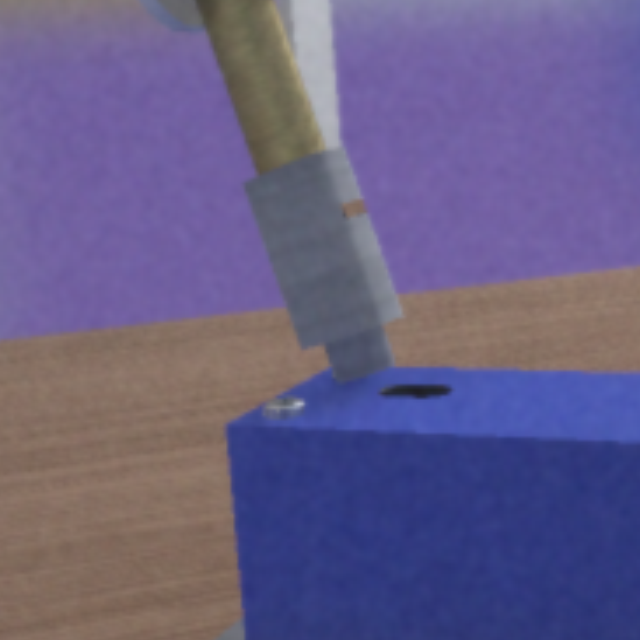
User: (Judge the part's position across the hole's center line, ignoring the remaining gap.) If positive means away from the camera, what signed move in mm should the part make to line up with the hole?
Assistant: -4.7 mm
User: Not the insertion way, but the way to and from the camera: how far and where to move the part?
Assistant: 4.7 mm closer to the camera
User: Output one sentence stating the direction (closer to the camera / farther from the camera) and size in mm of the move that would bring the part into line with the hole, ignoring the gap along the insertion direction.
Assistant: Move it 4.7 mm closer to the camera.
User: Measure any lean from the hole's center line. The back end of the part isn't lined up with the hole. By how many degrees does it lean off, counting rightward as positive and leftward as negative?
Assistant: -15.1°
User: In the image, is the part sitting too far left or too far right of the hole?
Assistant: Left
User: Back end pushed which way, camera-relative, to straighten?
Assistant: Toward the camera.
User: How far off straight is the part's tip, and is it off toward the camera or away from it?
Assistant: 9.5°, toward the camera
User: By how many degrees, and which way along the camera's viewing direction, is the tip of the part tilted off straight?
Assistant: 9.5° toward the camera
